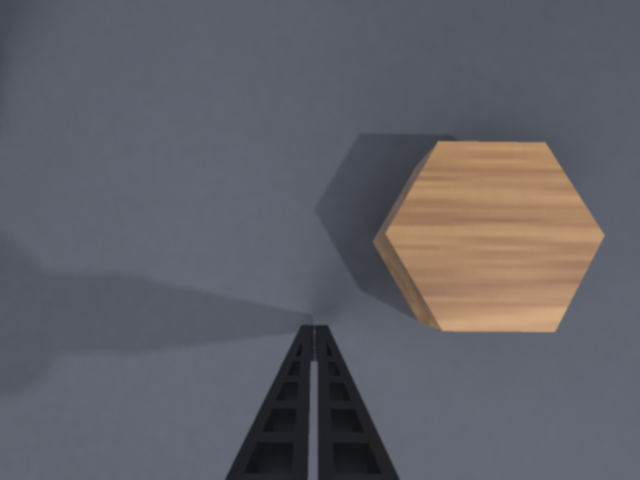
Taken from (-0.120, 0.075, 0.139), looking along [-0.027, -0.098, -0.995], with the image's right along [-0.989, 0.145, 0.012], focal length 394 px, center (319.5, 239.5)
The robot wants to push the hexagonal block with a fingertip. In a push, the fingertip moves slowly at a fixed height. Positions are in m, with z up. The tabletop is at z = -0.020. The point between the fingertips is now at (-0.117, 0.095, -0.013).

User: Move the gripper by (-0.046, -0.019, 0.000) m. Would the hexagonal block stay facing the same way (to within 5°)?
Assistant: Yes

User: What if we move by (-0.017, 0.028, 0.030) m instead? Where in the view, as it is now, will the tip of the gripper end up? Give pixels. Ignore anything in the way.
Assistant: (383, 431)
